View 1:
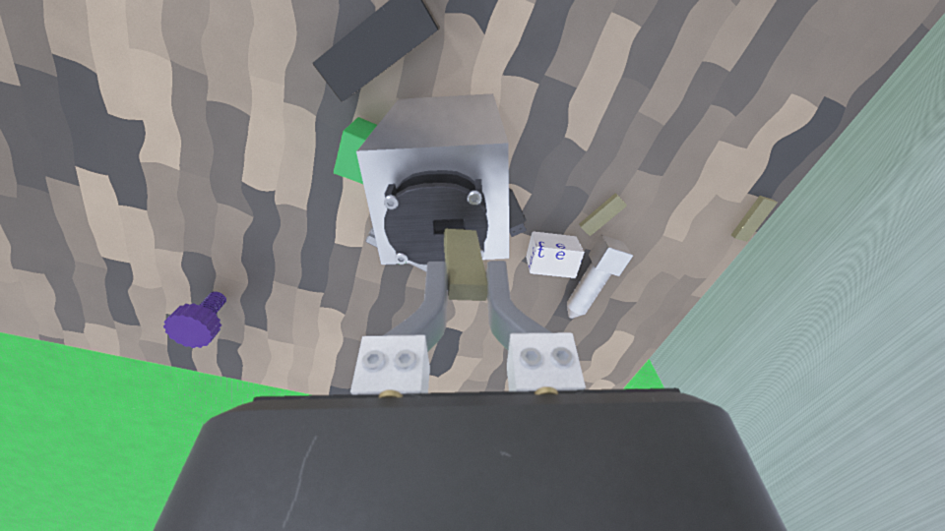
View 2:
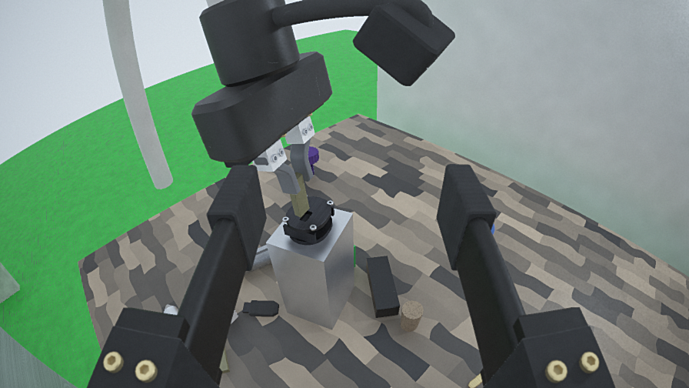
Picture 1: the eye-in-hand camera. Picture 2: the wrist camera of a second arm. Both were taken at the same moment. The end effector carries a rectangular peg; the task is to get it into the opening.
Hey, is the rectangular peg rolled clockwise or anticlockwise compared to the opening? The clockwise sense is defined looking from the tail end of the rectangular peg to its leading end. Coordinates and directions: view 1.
Clockwise

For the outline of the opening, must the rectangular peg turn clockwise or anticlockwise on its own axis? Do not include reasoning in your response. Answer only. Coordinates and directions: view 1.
Anticlockwise

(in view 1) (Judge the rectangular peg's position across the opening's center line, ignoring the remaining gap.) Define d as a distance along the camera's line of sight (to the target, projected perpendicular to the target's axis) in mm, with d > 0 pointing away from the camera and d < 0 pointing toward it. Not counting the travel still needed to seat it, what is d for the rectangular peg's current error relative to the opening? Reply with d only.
-0.9

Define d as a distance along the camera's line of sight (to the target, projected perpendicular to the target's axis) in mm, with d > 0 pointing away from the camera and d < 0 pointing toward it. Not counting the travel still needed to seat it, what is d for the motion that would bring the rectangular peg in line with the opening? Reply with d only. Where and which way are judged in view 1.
0.9

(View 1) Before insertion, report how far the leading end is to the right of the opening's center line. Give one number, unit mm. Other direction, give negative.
+5.1

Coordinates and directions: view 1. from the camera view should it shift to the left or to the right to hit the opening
to the left

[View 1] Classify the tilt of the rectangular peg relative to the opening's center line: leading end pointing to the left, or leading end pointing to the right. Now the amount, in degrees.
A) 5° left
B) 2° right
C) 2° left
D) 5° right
A

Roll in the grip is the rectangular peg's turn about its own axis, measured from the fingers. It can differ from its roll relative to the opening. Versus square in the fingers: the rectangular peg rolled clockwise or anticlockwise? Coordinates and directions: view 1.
Clockwise
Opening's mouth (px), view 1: (448, 227)
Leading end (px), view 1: (460, 236)
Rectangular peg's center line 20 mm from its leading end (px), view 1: (464, 262)
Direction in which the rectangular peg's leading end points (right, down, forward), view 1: [-0.10, -0.56, 0.82]
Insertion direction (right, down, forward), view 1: [-0.01, -0.55, 0.83]
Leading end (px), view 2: (302, 211)
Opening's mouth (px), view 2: (306, 215)
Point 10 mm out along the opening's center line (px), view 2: (304, 207)
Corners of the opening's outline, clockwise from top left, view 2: (306, 210), (312, 212), (305, 221), (298, 219)
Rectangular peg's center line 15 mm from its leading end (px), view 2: (299, 198)
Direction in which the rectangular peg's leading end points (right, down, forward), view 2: [0.08, 0.73, 0.68]
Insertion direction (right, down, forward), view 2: [0.03, 0.78, 0.63]
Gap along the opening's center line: 9.5 mm
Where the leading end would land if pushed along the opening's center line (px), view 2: (303, 219)
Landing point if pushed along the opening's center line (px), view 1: (460, 226)

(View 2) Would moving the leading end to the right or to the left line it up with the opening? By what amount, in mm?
2.7 mm right

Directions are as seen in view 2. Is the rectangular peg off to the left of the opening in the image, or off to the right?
It's off to the left.

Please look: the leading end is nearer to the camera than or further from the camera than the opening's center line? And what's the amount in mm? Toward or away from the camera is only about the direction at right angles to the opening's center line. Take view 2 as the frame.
4.4 mm nearer

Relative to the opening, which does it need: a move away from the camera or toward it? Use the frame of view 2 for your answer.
away
